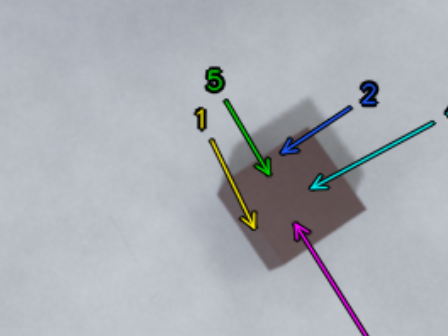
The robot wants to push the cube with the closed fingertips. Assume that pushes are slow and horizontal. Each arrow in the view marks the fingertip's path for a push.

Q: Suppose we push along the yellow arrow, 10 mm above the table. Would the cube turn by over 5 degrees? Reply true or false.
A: true
